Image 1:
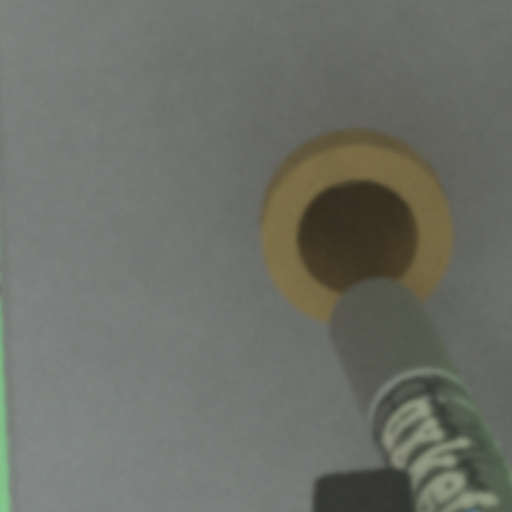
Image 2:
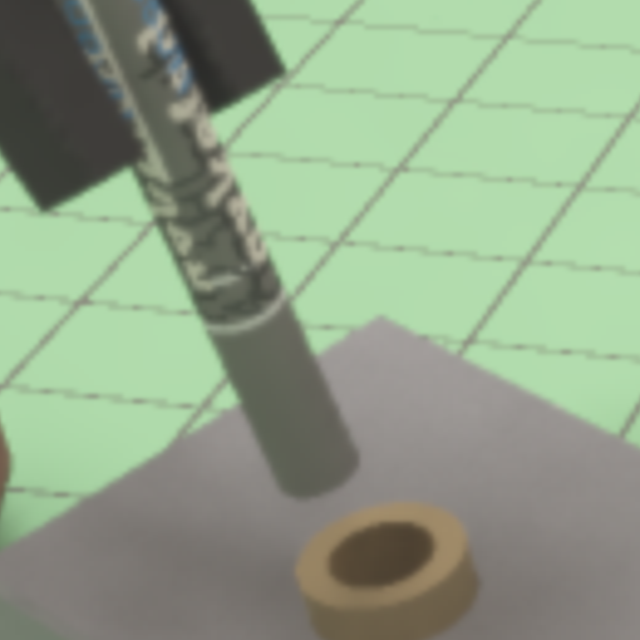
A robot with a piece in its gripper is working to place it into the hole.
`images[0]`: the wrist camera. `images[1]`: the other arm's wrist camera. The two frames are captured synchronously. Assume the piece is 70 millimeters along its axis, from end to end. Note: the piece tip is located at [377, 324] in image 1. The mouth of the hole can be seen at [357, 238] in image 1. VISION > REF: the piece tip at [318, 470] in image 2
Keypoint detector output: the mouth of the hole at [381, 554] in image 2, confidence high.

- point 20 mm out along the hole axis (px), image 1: [374, 331]
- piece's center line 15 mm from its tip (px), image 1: [416, 408]
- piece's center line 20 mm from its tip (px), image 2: [228, 272]
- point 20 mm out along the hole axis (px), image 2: [320, 349]
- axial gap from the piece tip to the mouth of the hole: 7.4 mm
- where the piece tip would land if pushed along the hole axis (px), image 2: [340, 543]
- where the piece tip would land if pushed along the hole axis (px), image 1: [371, 290]

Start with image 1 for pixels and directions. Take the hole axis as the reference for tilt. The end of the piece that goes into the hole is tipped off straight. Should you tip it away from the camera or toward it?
away

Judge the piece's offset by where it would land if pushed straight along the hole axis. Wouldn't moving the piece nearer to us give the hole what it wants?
Yes

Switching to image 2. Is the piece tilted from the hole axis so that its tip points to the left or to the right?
right

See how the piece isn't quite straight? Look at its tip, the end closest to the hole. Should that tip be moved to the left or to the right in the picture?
Left
